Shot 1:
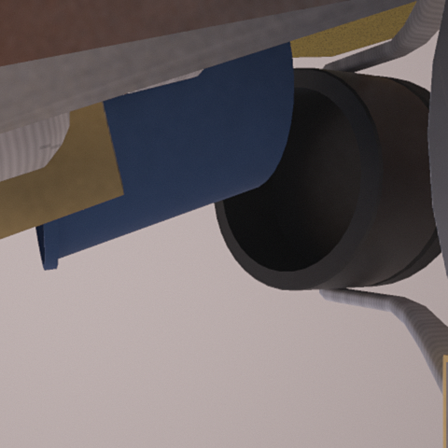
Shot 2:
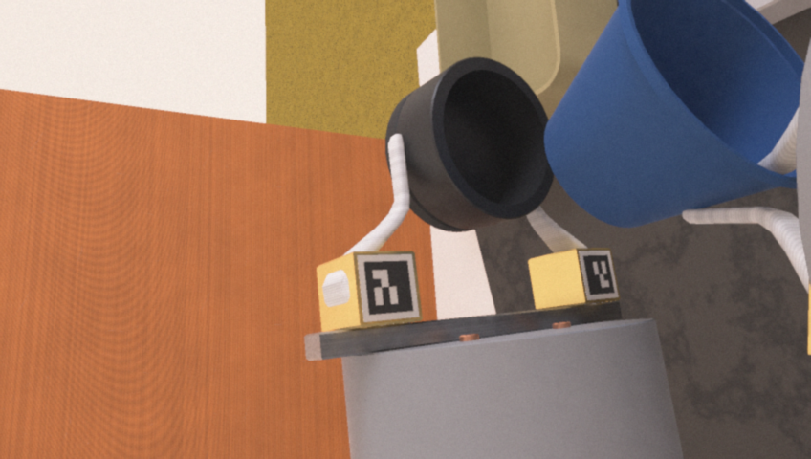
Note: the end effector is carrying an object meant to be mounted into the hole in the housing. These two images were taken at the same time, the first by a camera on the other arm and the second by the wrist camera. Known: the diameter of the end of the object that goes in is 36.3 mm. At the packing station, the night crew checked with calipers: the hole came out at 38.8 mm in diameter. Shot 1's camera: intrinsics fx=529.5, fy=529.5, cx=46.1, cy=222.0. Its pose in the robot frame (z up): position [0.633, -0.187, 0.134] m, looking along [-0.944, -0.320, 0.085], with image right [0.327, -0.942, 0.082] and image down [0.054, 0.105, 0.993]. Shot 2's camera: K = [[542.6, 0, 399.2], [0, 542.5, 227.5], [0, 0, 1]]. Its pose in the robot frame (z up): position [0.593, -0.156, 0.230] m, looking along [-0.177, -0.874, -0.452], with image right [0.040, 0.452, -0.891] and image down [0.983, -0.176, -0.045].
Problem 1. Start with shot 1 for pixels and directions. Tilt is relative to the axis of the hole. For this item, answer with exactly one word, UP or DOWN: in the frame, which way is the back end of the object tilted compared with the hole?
DOWN

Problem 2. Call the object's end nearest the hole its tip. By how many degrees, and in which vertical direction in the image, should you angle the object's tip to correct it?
10° down

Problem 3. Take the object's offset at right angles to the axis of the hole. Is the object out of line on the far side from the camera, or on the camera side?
On the camera side, 9.4 mm.

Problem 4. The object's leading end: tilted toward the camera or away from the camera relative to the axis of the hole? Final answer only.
toward
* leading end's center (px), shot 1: [239, 87]
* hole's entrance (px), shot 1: [280, 180]
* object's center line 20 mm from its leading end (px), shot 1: [128, 99]
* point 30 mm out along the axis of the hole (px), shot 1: [156, 176]
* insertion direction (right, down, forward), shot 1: [0.94, 0.00, 0.33]
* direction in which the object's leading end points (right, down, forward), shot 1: [0.99, -0.12, 0.05]
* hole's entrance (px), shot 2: [498, 136]
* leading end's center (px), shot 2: [603, 164]
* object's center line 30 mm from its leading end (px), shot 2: [701, 89]
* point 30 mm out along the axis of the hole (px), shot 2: [588, 96]
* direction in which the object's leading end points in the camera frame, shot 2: [-0.39, 0.43, 0.81]
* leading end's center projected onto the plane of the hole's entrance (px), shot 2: [542, 183]
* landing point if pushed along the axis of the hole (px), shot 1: [329, 96]

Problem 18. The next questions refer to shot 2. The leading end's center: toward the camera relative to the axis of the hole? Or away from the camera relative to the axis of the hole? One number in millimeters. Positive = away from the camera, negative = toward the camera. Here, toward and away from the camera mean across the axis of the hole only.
+10.2

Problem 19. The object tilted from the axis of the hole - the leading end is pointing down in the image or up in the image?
down

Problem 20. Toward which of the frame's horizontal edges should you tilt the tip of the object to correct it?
Toward the top edge
